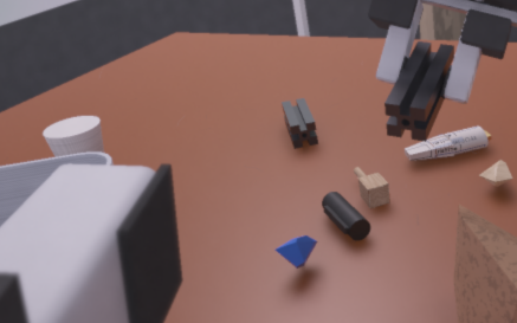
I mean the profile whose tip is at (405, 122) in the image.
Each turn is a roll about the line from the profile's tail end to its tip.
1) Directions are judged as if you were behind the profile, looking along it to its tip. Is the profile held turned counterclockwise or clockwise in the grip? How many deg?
9° clockwise

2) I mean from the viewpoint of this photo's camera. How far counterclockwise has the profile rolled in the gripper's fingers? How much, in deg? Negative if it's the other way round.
9

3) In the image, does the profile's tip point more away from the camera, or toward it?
Toward

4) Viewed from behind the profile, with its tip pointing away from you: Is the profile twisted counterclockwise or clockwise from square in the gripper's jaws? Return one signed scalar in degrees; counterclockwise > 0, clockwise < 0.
-9
